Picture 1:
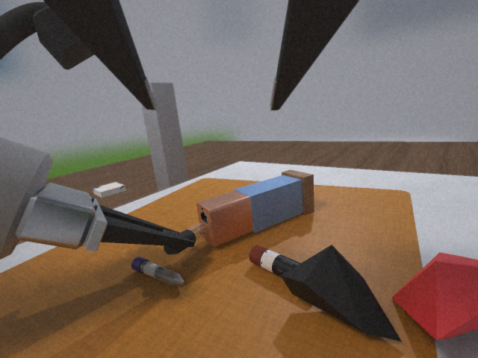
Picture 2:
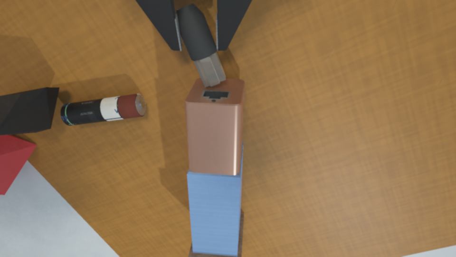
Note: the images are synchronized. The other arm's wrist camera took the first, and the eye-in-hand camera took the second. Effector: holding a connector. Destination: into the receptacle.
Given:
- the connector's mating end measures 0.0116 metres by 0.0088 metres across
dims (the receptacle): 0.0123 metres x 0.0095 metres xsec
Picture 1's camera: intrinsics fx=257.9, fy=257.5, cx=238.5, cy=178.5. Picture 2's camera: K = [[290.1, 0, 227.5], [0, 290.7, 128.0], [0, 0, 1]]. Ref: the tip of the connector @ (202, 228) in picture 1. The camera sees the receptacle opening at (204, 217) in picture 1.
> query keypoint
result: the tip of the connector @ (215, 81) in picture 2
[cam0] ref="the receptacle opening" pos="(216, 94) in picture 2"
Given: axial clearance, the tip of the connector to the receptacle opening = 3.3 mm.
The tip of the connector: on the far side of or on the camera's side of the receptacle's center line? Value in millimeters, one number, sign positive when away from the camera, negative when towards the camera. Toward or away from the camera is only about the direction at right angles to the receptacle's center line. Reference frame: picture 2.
9
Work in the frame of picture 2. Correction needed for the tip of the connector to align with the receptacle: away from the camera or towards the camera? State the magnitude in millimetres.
9 mm towards
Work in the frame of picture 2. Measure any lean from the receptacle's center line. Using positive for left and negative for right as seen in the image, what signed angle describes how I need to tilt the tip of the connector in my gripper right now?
21°
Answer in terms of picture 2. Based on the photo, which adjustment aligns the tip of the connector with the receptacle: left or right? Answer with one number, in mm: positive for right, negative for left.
0
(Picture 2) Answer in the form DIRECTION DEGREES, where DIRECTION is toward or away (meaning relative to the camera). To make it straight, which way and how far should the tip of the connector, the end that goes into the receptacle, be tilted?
away 2
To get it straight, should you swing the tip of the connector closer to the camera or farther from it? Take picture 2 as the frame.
farther
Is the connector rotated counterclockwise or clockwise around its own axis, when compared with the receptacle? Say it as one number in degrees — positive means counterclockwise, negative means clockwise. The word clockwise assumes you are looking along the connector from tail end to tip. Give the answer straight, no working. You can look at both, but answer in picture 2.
6
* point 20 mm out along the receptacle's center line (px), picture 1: (182, 225)
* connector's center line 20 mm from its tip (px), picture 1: (185, 238)
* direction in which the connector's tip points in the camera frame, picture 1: [0.58, -0.27, 0.77]
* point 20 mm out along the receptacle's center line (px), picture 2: (215, 54)
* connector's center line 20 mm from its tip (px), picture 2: (200, 45)
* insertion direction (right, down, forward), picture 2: [-0.01, 0.87, 0.49]
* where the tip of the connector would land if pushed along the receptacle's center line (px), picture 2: (215, 87)
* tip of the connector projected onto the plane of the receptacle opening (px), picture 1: (205, 227)
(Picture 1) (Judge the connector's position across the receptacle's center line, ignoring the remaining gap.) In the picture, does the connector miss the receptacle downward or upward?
It misses downward in the picture.
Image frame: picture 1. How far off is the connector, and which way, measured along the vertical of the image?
9 mm toward the bottom
